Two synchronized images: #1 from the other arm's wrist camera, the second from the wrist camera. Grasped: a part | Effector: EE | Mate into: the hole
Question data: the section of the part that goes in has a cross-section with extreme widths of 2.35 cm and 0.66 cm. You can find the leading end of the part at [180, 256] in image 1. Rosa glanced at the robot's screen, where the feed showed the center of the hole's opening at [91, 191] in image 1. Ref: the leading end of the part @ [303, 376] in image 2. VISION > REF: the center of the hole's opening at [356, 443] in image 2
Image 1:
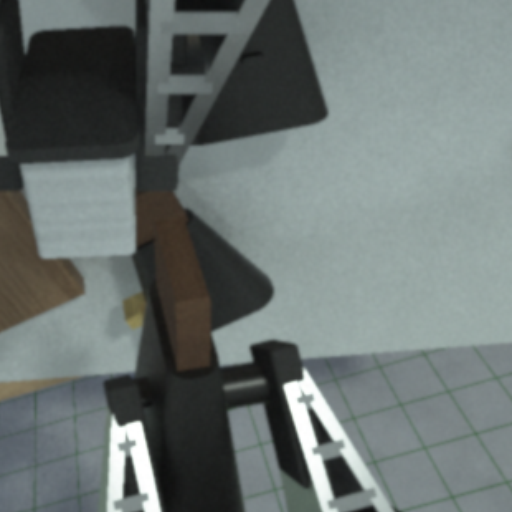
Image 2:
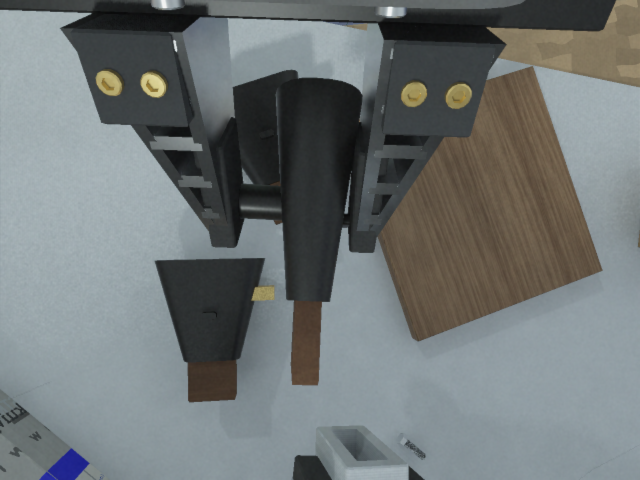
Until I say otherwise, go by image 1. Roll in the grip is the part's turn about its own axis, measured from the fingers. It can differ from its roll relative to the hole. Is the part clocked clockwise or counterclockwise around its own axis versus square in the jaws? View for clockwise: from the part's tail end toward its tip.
Counterclockwise

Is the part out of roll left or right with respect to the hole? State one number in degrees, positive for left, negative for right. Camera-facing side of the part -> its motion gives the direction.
-8

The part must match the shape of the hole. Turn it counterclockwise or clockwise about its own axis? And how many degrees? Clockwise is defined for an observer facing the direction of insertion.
Counterclockwise, 8°

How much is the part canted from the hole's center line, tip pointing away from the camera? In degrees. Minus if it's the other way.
1
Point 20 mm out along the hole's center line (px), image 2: [358, 367]

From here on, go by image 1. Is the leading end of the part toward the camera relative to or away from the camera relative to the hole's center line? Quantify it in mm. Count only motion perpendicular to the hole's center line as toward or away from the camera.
Toward, 1.2 mm
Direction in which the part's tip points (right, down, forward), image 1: [-0.07, -0.79, -0.61]
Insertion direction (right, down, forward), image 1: [-0.06, -0.78, -0.63]
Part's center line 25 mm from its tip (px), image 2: [307, 284]
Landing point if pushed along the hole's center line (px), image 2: [300, 446]
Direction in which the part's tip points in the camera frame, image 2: [-0.04, 0.99, -0.14]
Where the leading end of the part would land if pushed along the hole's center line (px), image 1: [178, 189]
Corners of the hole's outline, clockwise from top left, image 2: [330, 429], [356, 428], [389, 459], [357, 461]
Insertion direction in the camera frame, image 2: [-0.04, 0.99, -0.17]

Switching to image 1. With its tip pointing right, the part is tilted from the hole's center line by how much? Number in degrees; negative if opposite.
0

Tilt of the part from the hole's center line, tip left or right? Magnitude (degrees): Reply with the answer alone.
0°
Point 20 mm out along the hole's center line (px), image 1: [100, 265]

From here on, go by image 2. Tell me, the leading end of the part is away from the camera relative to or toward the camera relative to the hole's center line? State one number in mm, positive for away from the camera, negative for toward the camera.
-4.8

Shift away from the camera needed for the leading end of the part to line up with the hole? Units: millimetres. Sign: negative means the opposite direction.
4.8
